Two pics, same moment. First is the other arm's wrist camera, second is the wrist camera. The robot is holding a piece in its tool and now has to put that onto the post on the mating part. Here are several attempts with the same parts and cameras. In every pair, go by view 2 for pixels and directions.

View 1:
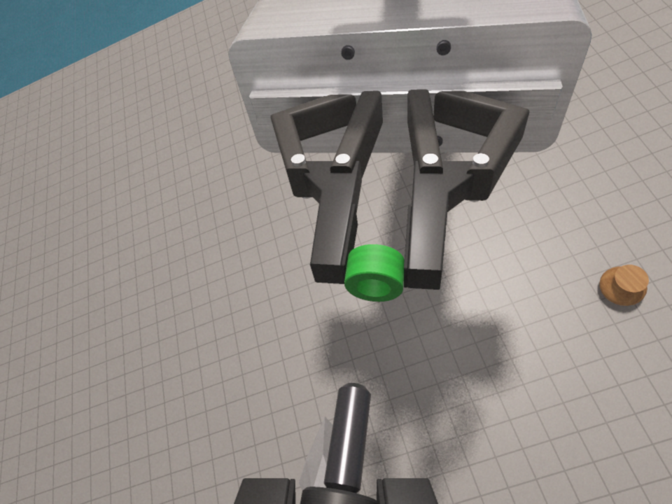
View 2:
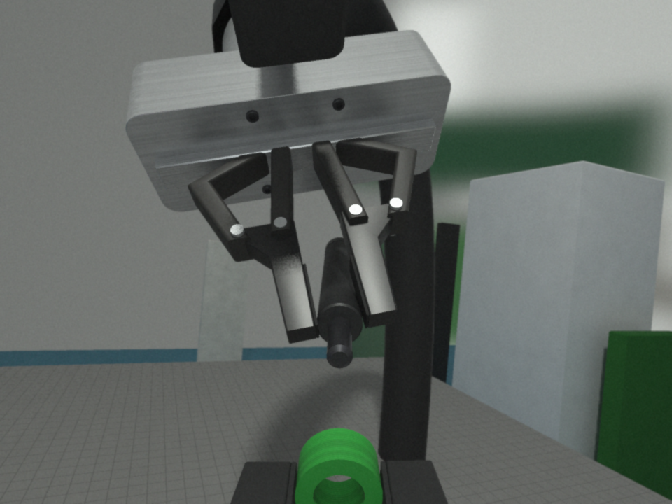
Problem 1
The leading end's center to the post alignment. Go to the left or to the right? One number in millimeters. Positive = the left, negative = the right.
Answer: -0.3
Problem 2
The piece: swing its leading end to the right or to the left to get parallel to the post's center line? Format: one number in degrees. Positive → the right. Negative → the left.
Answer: 0.9
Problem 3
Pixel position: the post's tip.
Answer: (339, 359)
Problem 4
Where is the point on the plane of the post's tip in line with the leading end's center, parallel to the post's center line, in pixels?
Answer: (338, 380)
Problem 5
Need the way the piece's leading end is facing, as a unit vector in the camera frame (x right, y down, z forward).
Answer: [-0.01, -0.22, 0.97]

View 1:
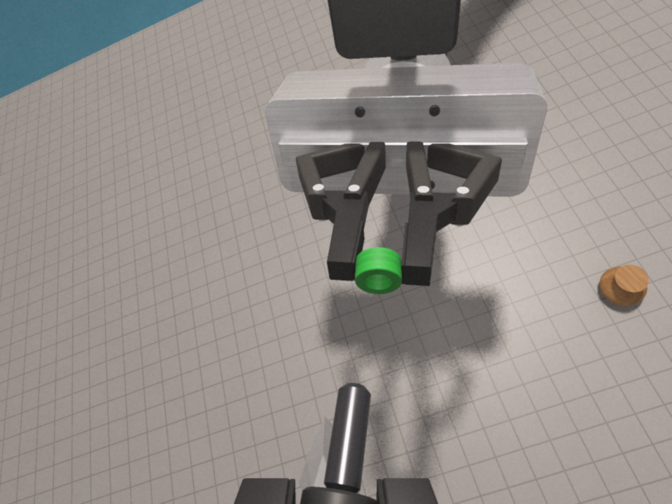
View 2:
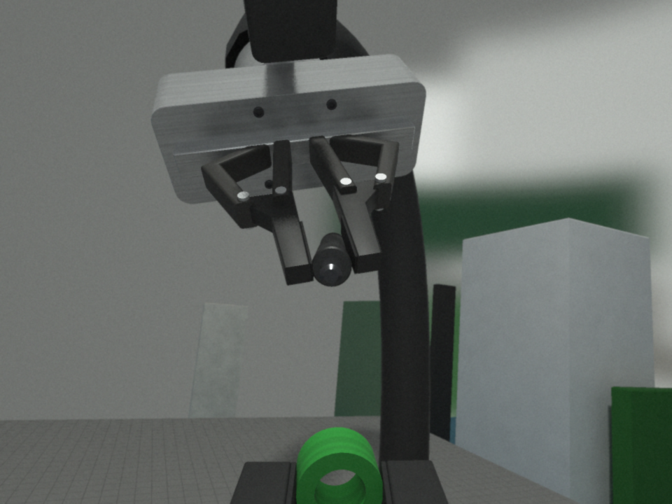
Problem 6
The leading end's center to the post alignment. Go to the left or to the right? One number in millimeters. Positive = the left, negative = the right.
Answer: 2.4
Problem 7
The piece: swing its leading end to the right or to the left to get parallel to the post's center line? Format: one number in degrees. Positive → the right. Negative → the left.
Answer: 5.2
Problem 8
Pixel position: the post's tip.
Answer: (330, 276)
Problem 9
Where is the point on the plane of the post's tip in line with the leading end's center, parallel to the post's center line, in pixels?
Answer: (335, 373)
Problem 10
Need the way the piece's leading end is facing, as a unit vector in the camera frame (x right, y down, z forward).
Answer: [-0.09, -0.11, 0.99]
